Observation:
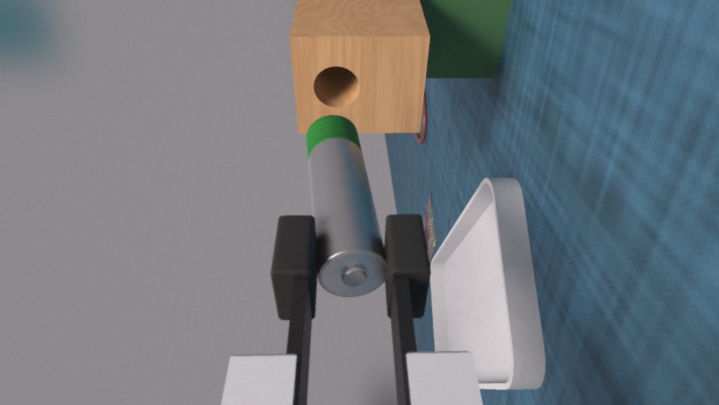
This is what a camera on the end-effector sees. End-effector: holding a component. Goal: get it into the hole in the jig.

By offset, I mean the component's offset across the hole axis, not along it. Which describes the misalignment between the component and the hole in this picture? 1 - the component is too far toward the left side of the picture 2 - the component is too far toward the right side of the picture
1
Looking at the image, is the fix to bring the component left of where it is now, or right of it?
The fix is to bring it right.
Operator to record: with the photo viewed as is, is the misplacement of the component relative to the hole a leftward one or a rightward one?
Leftward
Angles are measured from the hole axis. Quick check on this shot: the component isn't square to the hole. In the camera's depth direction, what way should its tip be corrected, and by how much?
Toward the camera, 2°
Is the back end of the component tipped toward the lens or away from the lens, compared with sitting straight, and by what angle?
Toward the lens, 2°
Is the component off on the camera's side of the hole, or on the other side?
the camera's side
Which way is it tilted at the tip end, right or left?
left
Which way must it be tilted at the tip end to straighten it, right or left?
right
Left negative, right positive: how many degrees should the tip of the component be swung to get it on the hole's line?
6°
